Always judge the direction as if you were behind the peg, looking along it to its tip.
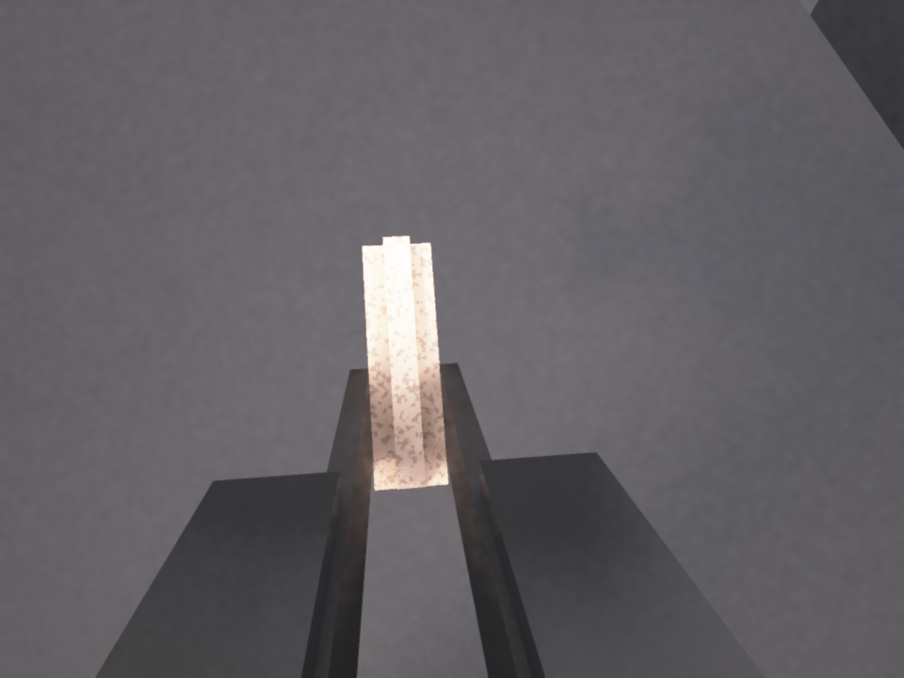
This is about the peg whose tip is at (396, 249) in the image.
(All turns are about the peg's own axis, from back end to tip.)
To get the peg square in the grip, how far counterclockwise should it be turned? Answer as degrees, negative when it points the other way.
0
